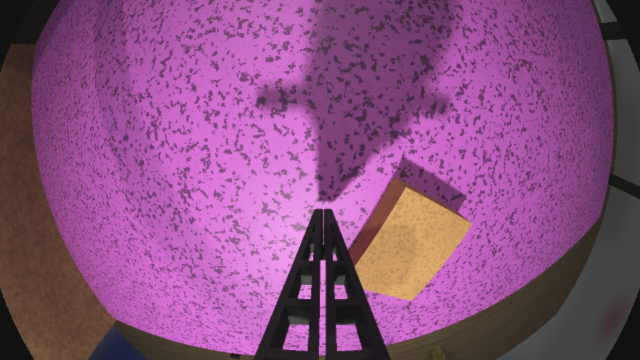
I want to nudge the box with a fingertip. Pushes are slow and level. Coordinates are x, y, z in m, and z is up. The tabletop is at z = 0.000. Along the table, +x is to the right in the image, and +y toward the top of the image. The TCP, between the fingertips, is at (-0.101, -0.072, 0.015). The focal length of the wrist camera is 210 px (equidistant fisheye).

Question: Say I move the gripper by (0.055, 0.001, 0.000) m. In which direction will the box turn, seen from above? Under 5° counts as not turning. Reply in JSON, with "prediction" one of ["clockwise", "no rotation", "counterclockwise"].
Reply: {"prediction": "clockwise"}
